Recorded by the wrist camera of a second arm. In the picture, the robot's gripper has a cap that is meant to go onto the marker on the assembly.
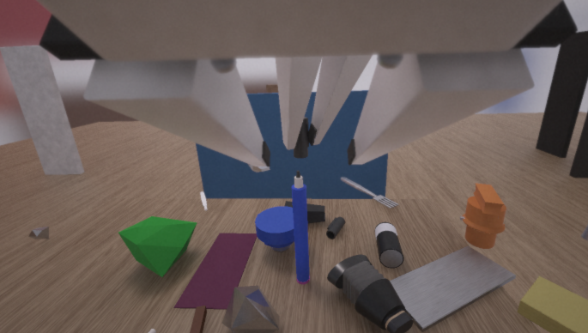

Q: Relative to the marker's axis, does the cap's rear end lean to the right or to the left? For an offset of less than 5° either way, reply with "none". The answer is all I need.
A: none
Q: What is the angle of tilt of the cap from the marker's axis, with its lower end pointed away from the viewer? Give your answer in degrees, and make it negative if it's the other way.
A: 0
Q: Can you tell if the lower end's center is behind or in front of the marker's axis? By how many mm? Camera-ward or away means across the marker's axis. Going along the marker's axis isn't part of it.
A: Unclear from this view: probably between 6.0 mm in front and 5.0 mm behind. I'd look again from closer, or from another side.
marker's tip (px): x=298, y=171
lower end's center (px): x=300, y=156
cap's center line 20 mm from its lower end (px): x=300, y=134
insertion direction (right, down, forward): [0.03, 0.96, 0.29]
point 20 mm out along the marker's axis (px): x=297, y=150
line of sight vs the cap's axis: 71°
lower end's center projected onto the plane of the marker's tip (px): x=301, y=169
